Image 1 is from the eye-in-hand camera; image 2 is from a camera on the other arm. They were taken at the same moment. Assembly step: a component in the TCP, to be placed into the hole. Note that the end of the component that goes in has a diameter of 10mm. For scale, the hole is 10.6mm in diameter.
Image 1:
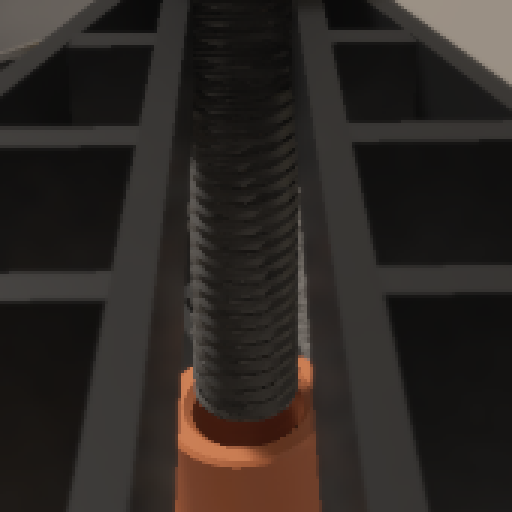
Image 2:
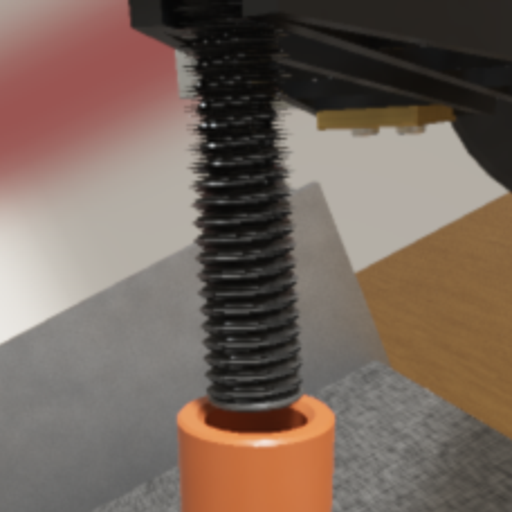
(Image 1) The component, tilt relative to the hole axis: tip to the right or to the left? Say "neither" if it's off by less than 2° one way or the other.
Left
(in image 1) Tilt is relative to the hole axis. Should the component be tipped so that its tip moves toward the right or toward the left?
Its tip should move toward the right.
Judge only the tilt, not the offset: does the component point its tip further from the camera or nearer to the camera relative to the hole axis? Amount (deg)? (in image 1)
1° further
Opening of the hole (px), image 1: (247, 400)
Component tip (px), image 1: (245, 387)
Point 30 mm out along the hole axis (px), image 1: (217, 115)
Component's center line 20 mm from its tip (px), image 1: (243, 202)
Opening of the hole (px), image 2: (256, 413)
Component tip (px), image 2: (256, 399)
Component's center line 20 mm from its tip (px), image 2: (242, 187)
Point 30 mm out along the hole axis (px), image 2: (254, 85)
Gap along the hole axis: 1.5 mm
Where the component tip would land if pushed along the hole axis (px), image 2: (256, 413)
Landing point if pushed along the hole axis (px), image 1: (247, 400)
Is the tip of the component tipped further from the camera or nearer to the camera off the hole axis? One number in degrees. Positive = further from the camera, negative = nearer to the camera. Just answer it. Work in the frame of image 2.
-3
